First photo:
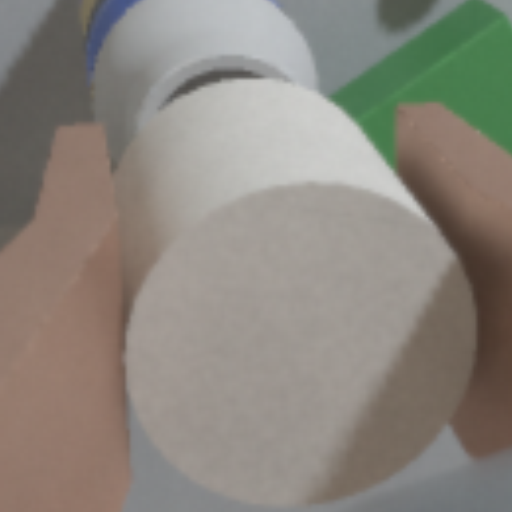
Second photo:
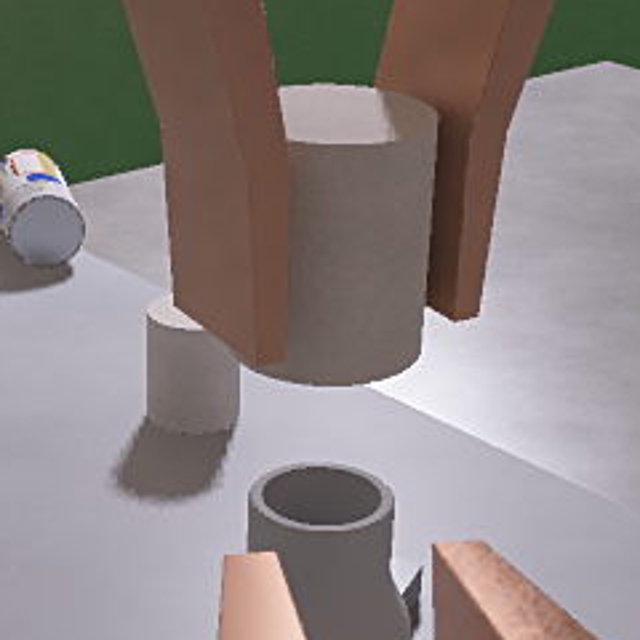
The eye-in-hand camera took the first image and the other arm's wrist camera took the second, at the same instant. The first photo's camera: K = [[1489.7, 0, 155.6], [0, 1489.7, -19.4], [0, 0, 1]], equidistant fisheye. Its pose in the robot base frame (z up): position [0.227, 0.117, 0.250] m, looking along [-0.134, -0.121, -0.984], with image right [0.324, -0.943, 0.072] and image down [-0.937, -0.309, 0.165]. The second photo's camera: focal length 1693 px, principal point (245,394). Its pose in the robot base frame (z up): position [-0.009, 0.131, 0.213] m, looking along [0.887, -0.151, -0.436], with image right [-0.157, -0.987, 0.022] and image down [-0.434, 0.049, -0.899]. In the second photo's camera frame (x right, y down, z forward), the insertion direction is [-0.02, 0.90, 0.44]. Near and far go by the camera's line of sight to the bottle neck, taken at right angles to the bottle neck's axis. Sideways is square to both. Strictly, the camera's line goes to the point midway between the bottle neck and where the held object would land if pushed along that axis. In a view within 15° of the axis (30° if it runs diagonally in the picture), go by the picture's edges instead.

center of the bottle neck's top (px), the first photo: (227,144)
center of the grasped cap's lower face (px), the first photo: (247,213)
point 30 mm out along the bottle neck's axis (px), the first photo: (267,237)
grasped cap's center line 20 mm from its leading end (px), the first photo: (279,292)
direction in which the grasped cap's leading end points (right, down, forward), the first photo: [-0.07, -0.17, 0.98]
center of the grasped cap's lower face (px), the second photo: (324,345)
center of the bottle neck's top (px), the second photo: (321,495)
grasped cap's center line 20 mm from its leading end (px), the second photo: (330,202)
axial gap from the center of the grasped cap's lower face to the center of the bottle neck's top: 23.0 mm
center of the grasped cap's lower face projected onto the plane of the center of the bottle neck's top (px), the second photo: (317,497)
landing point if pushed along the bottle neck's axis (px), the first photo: (219,145)
